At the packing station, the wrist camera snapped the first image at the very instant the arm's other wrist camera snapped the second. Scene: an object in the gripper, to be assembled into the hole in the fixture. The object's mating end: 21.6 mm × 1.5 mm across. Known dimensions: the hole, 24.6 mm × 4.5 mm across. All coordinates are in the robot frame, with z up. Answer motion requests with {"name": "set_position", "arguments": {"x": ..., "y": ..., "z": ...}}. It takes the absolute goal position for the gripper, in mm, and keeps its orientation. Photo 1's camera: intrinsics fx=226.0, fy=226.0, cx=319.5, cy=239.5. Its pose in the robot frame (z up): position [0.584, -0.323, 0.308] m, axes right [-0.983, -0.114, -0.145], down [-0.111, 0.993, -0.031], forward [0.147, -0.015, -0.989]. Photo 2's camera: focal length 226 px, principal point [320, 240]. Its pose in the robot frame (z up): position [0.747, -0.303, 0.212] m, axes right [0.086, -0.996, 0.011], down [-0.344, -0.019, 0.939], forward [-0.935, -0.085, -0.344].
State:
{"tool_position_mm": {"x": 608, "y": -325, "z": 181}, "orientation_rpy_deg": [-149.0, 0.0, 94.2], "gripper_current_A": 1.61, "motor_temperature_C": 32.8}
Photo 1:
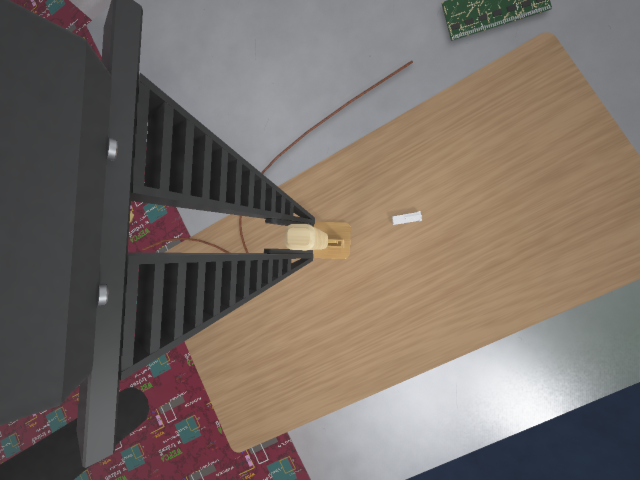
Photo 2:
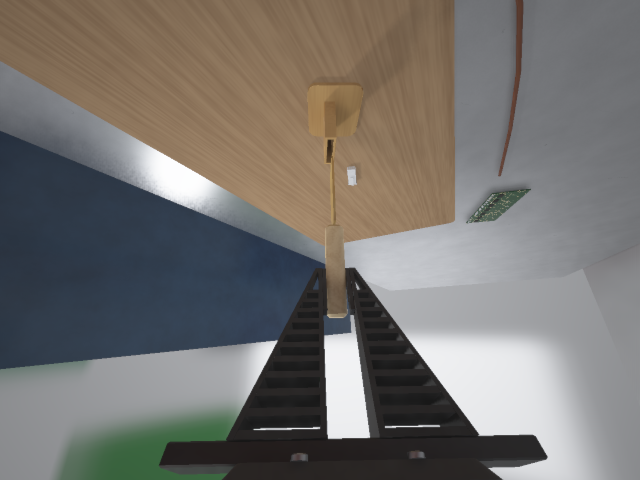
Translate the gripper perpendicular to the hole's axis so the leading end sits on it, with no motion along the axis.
{"name": "set_position", "arguments": {"x": 607, "y": -324, "z": 181}}
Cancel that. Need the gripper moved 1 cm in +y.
{"name": "set_position", "arguments": {"x": 608, "y": -315, "z": 181}}
